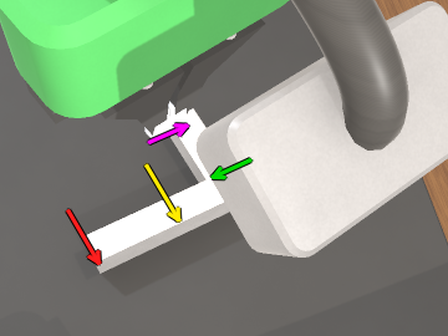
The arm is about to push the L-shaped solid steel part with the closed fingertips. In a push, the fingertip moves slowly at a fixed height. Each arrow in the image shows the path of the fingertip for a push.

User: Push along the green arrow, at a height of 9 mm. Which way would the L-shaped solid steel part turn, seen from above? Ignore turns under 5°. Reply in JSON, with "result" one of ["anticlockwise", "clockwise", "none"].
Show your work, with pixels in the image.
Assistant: The push goes from [250, 160] to [213, 177].
In the image, it goes mostly left.
The center of mass is at [178, 195].
The push's line passes through the center of mass.
Pushing left, through the center of mass, slides it with almost no turn.
Answer: {"result": "none"}
